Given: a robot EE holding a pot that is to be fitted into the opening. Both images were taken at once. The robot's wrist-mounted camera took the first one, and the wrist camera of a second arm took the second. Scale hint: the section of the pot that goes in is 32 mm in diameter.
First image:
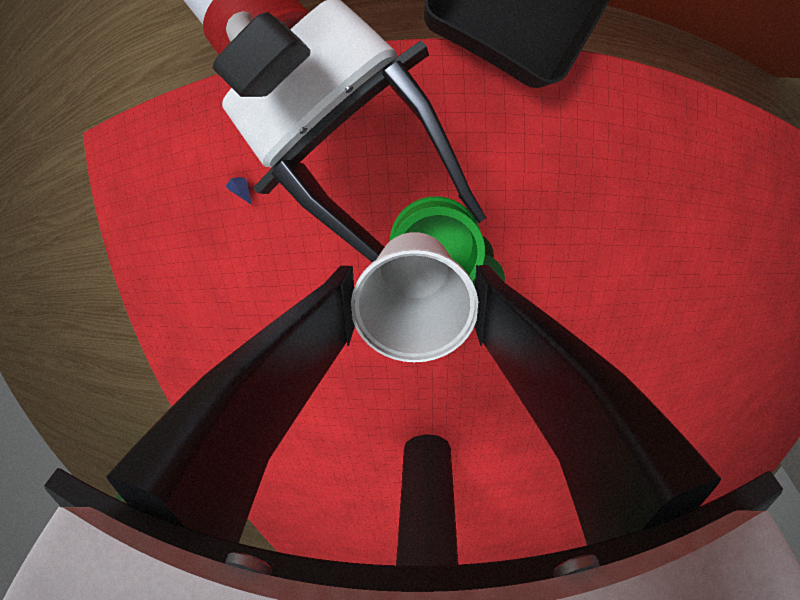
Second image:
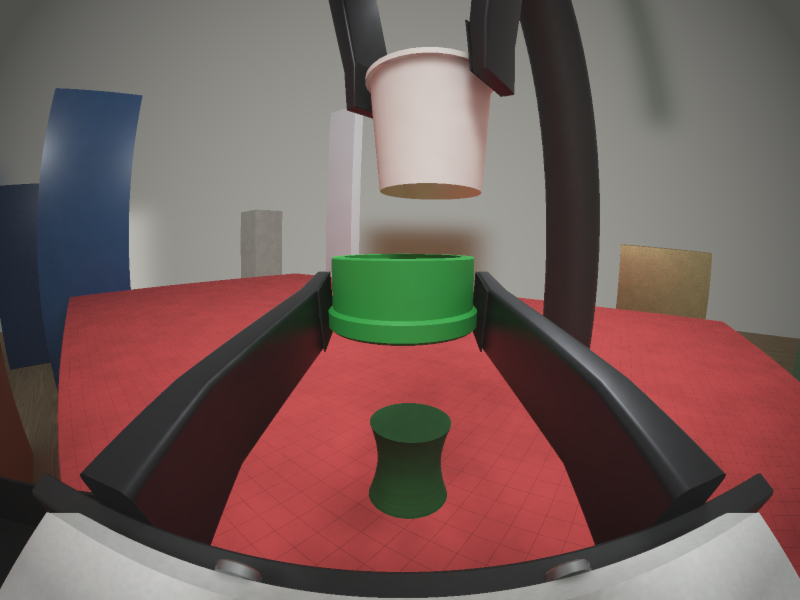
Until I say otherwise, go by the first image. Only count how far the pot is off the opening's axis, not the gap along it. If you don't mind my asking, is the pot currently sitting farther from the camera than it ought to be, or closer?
closer
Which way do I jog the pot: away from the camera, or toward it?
away
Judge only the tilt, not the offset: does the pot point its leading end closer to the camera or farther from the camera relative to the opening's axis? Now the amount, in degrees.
Closer, 1 deg
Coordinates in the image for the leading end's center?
(414, 267)
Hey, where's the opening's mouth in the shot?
(438, 253)
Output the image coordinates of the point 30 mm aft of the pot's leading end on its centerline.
(414, 298)
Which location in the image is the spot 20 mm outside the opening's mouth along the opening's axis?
(441, 268)
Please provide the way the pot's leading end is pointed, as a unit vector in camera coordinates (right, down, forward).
[0.03, -0.44, 0.90]
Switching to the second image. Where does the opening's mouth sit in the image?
(402, 255)
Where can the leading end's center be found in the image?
(430, 192)
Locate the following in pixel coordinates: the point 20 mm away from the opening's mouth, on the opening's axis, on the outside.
(402, 197)
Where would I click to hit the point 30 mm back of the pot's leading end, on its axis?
(430, 105)
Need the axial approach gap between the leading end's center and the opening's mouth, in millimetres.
21 mm
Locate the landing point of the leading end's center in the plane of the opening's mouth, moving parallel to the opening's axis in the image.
(430, 257)
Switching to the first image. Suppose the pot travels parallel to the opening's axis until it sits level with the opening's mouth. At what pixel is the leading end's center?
(414, 252)
